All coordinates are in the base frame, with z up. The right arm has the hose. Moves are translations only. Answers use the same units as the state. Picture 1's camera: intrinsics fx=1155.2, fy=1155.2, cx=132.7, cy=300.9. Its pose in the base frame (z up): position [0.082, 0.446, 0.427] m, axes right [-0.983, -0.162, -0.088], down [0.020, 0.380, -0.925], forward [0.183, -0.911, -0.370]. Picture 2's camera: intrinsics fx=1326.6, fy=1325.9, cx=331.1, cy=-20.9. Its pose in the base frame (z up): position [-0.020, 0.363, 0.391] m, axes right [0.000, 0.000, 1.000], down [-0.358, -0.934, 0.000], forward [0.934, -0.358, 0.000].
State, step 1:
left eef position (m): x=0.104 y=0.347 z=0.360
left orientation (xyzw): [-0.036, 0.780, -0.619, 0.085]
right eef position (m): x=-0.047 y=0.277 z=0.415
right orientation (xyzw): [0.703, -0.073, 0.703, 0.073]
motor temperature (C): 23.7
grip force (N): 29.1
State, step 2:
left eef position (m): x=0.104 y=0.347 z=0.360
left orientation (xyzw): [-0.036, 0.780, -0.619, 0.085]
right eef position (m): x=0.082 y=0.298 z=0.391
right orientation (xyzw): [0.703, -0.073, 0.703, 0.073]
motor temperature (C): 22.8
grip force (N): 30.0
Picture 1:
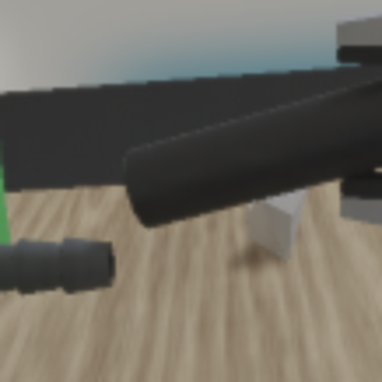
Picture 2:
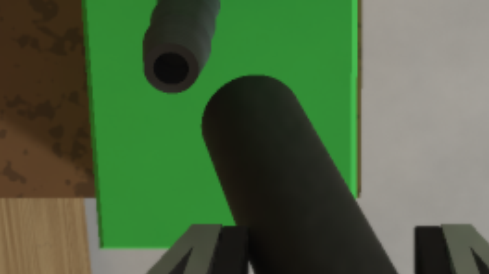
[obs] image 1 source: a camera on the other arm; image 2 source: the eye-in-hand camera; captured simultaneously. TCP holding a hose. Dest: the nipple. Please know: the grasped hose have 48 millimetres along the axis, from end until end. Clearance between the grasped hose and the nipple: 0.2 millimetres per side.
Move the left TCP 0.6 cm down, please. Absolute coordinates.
x=0.104 y=0.347 z=0.354
